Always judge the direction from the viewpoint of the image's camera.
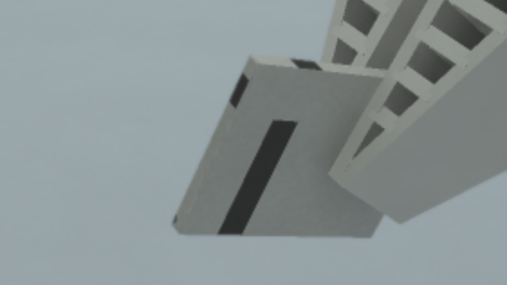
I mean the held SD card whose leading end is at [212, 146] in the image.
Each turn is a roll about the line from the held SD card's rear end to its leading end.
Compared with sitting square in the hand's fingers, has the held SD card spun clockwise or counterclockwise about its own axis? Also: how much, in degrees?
6 deg clockwise
